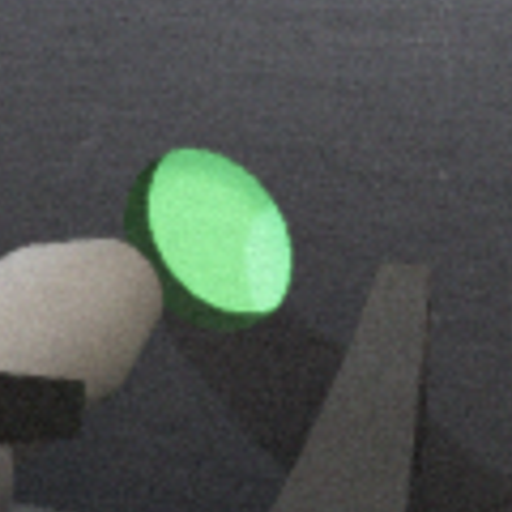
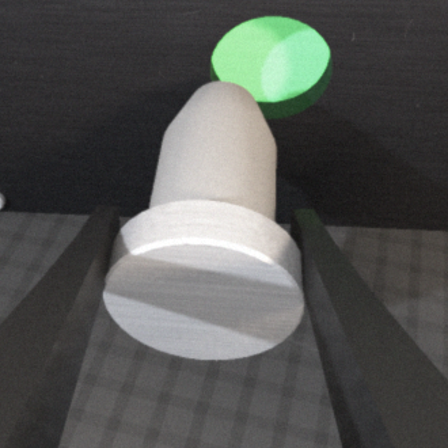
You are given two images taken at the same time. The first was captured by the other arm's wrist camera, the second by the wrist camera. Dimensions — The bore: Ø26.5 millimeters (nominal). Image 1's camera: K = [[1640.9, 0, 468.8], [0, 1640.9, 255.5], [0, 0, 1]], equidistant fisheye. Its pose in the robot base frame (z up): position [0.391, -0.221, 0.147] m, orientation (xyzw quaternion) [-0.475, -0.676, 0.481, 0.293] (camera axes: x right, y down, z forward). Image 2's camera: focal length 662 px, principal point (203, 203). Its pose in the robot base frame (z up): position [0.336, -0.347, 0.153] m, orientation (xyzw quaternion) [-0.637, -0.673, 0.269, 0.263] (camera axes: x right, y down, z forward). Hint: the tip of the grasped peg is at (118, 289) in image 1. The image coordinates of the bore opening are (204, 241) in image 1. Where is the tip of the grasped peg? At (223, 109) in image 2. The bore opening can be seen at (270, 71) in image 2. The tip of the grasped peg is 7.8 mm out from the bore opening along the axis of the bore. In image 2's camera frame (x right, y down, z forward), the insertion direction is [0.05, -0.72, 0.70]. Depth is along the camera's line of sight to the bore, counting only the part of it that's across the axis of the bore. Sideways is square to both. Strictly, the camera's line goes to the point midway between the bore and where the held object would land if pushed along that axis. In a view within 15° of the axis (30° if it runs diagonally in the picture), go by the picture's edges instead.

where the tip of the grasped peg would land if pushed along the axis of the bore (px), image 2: (224, 87)
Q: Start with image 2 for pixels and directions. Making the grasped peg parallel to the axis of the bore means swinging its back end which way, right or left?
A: right
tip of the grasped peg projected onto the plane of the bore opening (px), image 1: (148, 268)
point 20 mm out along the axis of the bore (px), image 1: (125, 297)
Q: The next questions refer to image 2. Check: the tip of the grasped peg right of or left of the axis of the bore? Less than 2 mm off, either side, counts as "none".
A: left
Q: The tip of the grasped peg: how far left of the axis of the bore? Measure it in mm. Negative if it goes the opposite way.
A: 10.2
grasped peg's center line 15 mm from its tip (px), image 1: (52, 331)
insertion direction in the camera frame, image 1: [0.38, -0.36, 0.85]
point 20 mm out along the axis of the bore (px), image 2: (272, 129)
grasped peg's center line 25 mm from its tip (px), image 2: (214, 189)
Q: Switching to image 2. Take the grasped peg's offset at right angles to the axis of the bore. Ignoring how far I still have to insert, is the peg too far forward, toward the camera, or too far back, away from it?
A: It's too far back.
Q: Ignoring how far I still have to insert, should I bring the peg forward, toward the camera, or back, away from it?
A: I should bring it forward.
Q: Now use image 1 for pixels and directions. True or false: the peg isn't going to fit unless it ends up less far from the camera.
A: True
